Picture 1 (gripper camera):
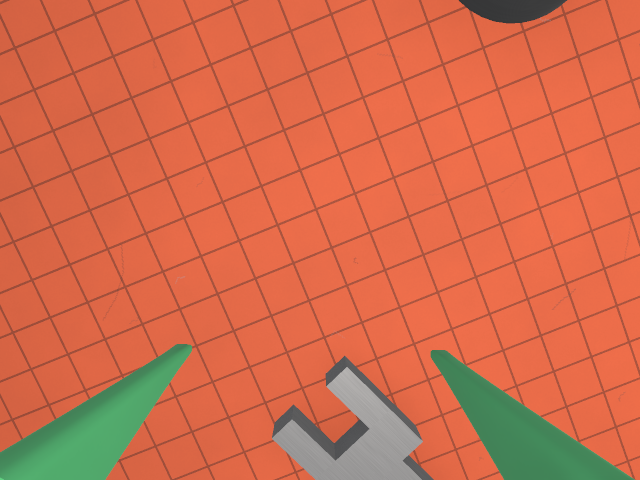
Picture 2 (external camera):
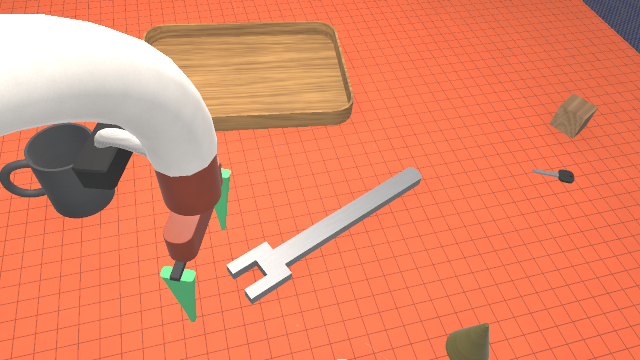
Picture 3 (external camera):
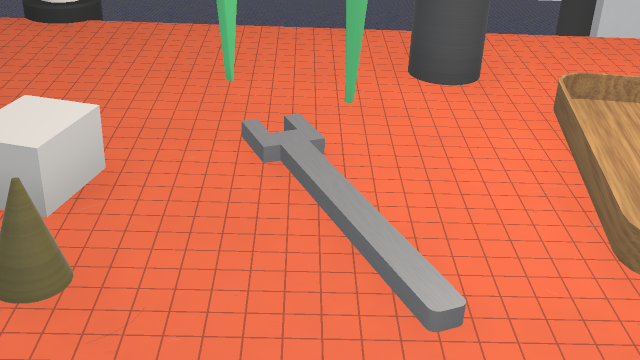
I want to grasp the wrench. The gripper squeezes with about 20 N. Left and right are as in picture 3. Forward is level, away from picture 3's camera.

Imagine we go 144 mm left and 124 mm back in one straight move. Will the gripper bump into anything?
Yes.
